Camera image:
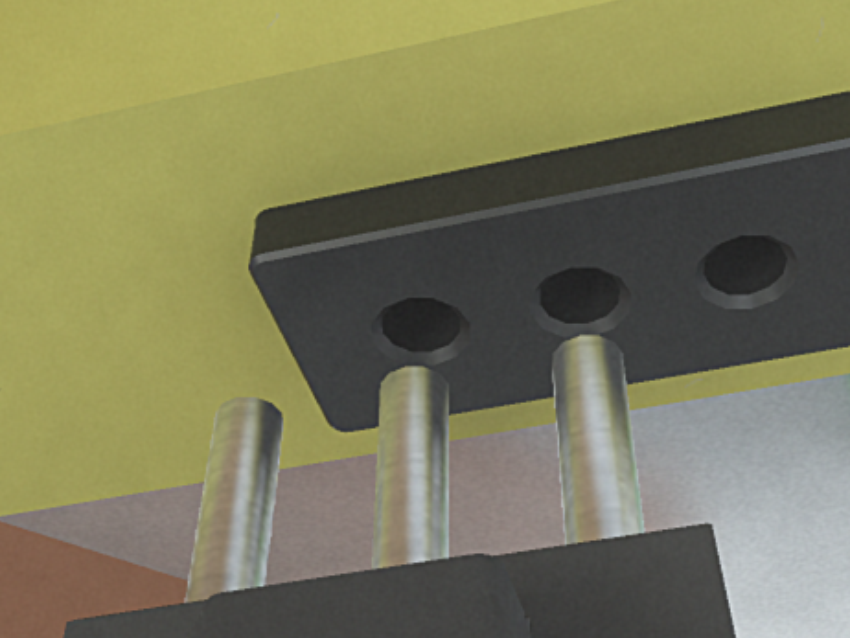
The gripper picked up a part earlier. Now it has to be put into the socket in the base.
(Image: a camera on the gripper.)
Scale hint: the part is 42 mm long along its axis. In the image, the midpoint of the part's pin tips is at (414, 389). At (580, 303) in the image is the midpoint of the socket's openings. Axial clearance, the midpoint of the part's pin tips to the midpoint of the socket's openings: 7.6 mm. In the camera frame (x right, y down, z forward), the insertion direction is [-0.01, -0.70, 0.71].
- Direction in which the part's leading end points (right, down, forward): [-0.01, -0.70, 0.71]
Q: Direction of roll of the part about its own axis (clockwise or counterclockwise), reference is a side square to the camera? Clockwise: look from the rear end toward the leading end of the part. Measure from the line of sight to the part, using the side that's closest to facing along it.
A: Counterclockwise
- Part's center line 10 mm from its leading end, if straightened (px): (411, 509)
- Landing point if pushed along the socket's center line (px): (416, 309)
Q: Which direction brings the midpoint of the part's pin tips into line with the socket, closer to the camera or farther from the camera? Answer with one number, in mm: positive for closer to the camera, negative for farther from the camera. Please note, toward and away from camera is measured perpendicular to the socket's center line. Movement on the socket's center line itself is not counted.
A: 0.0
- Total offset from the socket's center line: 11.9 mm
